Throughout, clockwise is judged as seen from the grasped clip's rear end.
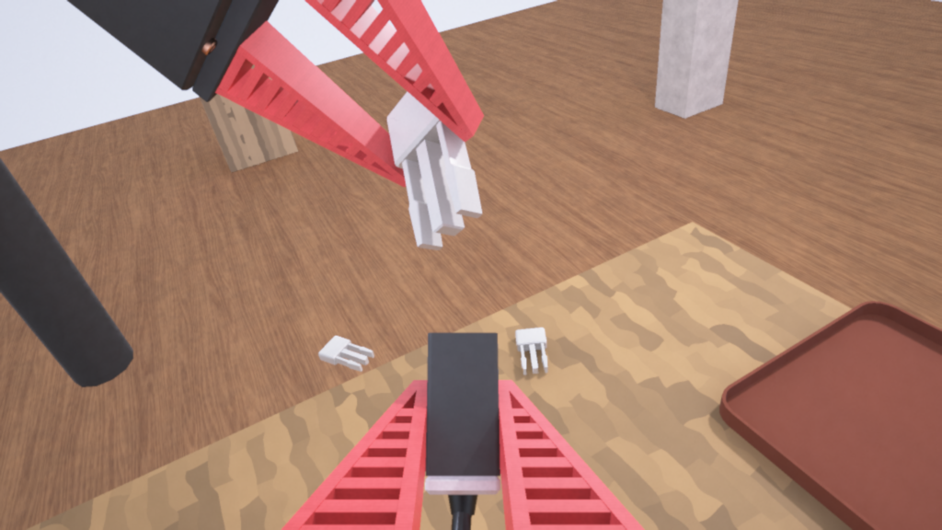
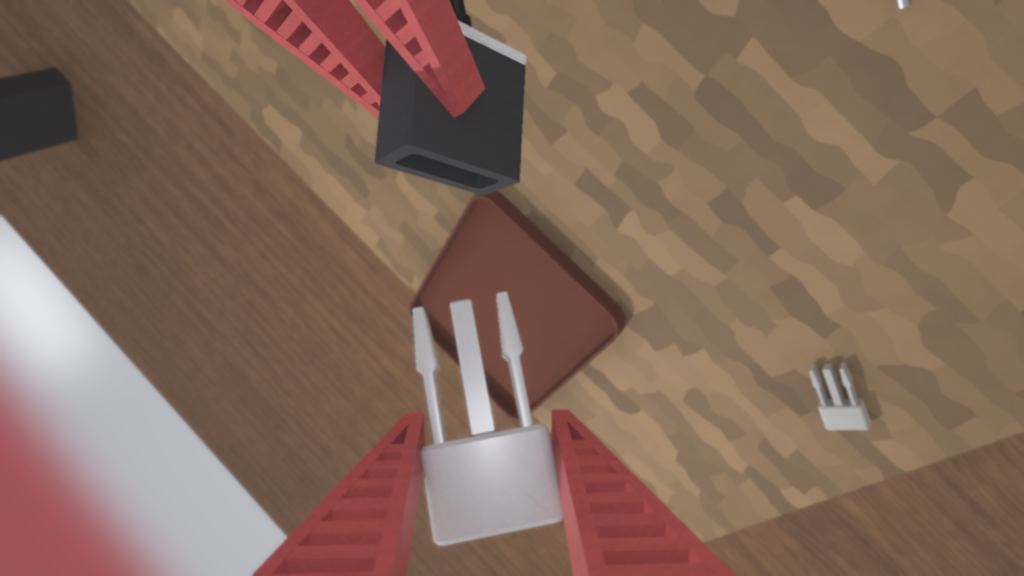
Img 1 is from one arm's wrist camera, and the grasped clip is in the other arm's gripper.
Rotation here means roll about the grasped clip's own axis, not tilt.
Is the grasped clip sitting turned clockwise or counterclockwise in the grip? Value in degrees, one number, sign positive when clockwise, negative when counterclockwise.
0
